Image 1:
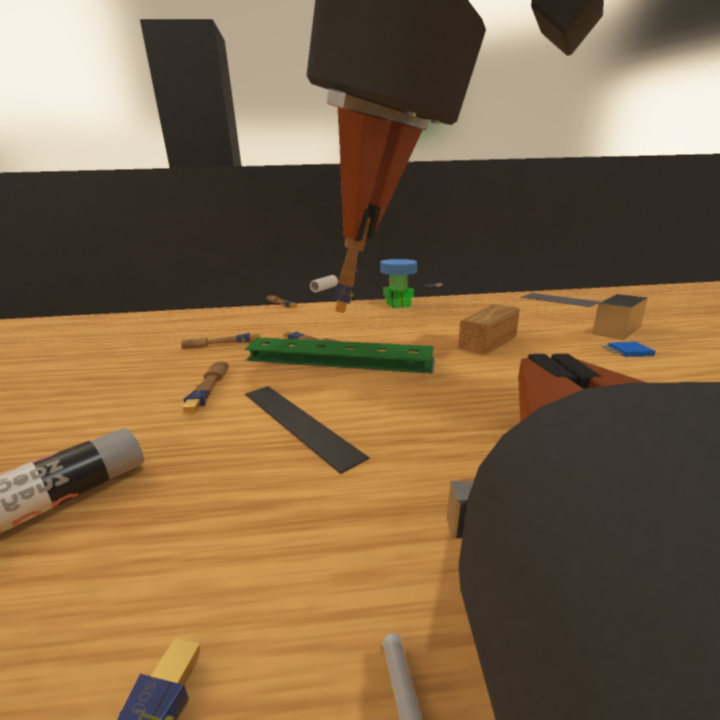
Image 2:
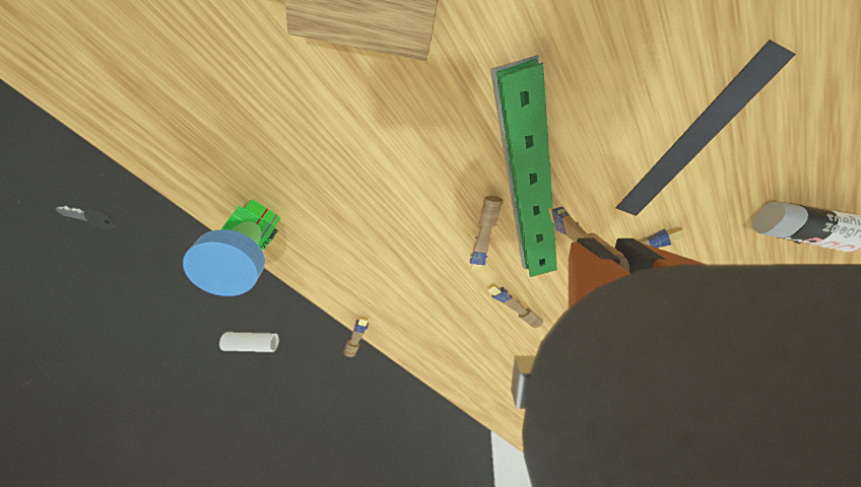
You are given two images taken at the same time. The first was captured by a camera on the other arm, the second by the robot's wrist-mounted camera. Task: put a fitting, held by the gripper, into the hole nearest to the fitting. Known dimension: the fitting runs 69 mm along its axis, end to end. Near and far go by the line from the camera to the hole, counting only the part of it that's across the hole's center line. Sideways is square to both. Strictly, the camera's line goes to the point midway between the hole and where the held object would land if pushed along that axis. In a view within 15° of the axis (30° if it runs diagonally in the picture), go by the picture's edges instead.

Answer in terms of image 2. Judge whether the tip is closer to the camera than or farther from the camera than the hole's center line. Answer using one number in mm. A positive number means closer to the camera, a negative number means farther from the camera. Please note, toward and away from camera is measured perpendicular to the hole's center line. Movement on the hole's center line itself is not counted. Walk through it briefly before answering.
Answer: Image 2: tip at (553, 213), hole at (533, 178)
Image 1: tip at (339, 311), hole at (350, 347)
Let g be the gap along the axis, d the offset away from image 2's camera, and s the offset to the right in image 2
s ≈ -1.6 mm
In image 2 it looks 21.8 mm out along the axis: 0.58 g + 0.82 d + 0.01 s = 21.8
In image 1 it looks 27.4 mm out along the axis: 0.88 g - 0.04 d - 0.47 s = 27.4
Solving: g = 30.5 mm, d = 5.0 mm
Final answer: -5.0
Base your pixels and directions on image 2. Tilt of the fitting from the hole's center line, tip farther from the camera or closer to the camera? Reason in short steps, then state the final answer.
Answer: Tip at (553, 213)
30 mm back along its center line: (575, 232)
If it were straight, that would be at (576, 248)
The difference has a component of 12.4 px closer to the camera
At about 1.48 px/mm, that's 12.4 / 1.48 = 8.4 mm
Its back end leans asin(8.4 / 30) = 16° that way, so its tip points farther from the camera
Final answer: Farther
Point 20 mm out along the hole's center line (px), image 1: (348, 324)
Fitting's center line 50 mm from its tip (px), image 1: (354, 244)
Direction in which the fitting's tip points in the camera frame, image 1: [-0.23, 0.80, 0.55]
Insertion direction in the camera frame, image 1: [0.07, 0.86, 0.50]
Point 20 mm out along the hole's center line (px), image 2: (545, 195)
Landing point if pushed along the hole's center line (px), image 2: (534, 185)
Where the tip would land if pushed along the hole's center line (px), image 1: (343, 347)
